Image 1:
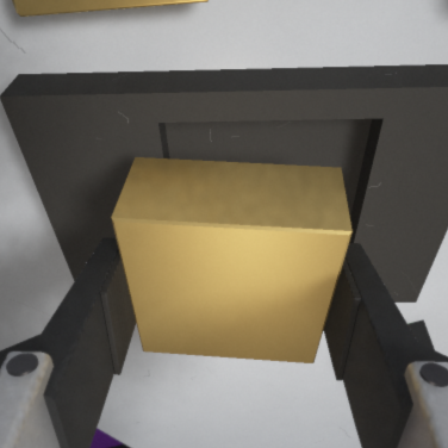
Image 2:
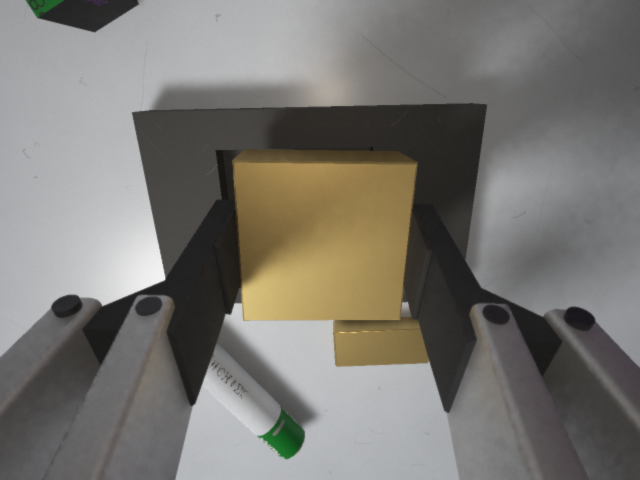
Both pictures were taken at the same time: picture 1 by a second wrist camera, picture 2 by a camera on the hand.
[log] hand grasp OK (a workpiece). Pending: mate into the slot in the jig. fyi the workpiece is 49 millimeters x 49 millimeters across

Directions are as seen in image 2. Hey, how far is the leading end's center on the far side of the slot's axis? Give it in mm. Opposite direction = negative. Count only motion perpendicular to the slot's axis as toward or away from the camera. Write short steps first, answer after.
Image 2: leading end at [320, 222], slot at [297, 223]
Image 1: leading end at [234, 238], slot at [265, 211]
Let g be the gap along the axis, d the offset away from image 2's camera, and s the offset to the right in image 2
s ≈ 8.2 mm
In image 2 it looks -2.2 mm out along the axis: 0.34 g + 0.94 d - 0.08 s = -2.2
In image 1 it looks 6.6 mm out along the axis: 0.61 g - 0.77 d - 0.2 s = 6.6
Solving: g = 7.9 mm, d = -4.5 mm
So: -4.5
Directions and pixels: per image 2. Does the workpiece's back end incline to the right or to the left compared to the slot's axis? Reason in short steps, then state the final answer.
Leading end at [320, 222]
20 mm back along its center line: [323, 243]
If it were straight, that would be at [319, 244]
The difference has a component of 3.7 px to the right
At about 3.37 px/mm, that's 3.7 / 3.37 = 1.1 mm
Its back end leans asin(1.1 / 20) = 3° that way, so its leading end points to the left
So: right
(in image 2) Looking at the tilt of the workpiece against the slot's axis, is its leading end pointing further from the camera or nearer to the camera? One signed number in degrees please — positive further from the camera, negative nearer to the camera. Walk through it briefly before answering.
If it were straight, the workpiece would be seen about 19° from end-on
It's seen about 18° from end-on
Its back end leans 19 - 18 = 1° nearer to the camera, so its leading end points further from the camera
So: 1
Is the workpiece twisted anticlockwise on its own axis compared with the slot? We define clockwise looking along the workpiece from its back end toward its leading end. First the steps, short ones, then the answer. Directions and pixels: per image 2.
Across its leading end, its midline runs from [251, 221] to [389, 222]
Matched to the slot, that would run from [251, 224] to [389, 219]
So it's rolled about 2° clockwise
So: no
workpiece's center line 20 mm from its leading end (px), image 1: [229, 291]
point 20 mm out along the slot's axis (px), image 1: [269, 259]
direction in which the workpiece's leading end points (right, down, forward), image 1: [0.08, -0.74, 0.67]
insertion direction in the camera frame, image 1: [0.02, -0.73, 0.69]
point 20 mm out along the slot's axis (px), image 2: [292, 244]
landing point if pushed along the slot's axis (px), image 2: [321, 214]
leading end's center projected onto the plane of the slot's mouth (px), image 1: [235, 220]
